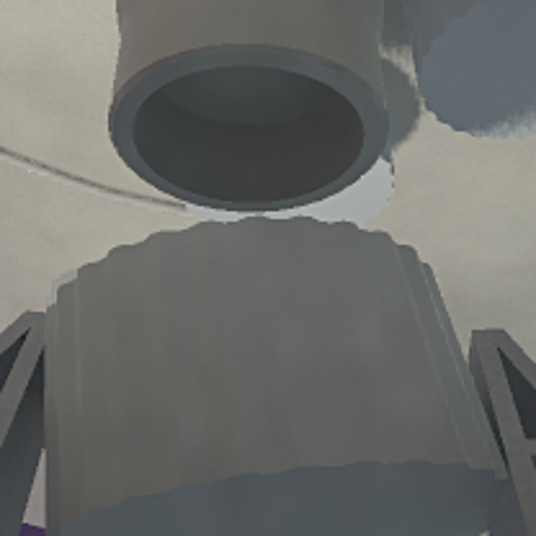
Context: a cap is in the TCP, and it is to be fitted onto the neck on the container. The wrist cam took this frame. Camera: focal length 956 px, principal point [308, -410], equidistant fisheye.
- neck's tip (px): [248, 140]
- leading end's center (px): [244, 329]
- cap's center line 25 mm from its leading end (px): [280, 524]
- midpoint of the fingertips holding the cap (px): [262, 362]
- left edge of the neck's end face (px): [113, 134]
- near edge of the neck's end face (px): [249, 51]
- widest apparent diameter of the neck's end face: 271 px
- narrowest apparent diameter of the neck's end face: 159 px
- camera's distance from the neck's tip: 12.8 cm
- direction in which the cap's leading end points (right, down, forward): [-0.17, -0.24, 0.96]
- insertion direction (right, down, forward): [-0.04, -0.32, 0.95]
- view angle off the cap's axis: 58°
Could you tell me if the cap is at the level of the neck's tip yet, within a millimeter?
no
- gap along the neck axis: 28 mm
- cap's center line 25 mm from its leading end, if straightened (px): [244, 532]
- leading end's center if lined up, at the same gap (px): [246, 324]
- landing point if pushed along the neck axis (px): [246, 146]
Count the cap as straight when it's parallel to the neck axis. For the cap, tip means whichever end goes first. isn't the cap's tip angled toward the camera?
no
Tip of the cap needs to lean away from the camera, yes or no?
No
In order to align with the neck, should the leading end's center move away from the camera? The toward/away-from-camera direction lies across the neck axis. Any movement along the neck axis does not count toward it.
no
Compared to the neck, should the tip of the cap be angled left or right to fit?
Right.
